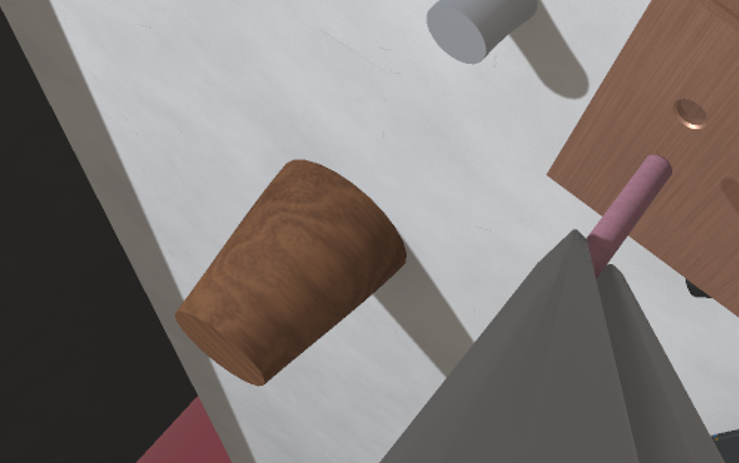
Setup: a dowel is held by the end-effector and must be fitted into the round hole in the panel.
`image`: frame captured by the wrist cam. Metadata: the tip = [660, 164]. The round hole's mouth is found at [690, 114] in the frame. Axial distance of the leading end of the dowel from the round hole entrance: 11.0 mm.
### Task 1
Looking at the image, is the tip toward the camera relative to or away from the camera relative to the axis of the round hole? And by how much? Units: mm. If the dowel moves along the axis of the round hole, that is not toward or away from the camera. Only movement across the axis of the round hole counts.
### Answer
Away, 2 mm

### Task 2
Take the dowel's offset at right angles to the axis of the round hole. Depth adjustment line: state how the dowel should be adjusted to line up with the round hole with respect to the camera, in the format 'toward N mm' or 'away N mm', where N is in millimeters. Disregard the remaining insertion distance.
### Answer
toward 2 mm

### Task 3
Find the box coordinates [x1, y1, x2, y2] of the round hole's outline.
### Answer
[675, 101, 705, 127]

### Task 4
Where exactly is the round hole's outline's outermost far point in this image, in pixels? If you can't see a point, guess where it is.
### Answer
[684, 122]

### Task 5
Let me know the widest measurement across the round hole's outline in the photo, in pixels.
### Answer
33 px

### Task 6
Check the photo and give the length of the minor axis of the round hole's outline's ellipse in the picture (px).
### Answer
21 px

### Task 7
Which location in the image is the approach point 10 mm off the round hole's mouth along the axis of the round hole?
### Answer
[664, 150]

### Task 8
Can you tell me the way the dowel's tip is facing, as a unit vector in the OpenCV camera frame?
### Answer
[0.51, -0.66, 0.55]

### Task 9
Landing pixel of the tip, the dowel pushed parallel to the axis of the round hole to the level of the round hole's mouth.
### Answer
[689, 124]

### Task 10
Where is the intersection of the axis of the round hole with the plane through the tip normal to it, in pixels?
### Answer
[661, 154]
